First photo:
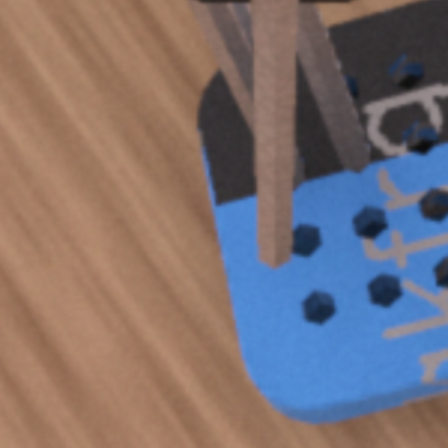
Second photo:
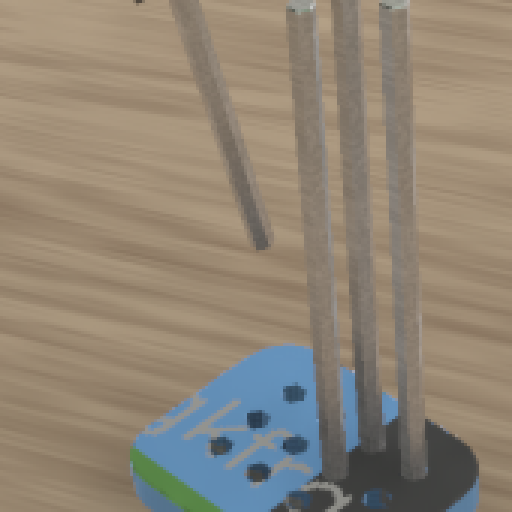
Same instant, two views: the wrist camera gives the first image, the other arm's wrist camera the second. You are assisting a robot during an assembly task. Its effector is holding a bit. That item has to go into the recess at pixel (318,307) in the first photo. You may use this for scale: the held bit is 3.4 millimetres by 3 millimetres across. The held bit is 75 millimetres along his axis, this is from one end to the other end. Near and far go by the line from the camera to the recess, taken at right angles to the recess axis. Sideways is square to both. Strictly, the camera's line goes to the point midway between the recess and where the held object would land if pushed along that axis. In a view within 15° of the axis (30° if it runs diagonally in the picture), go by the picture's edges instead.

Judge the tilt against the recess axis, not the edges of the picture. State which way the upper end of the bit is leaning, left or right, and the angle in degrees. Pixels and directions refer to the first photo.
Right, 11 degrees

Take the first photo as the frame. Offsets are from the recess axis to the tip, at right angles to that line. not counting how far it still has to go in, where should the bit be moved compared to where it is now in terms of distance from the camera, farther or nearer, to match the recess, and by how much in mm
farther, 3 mm

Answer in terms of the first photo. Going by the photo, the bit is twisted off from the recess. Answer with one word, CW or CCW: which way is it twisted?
CW

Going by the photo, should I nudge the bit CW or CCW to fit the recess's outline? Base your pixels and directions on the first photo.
Nudge it 11° CCW.

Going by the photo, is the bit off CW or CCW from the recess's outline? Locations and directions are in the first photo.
It's off 11° CW.
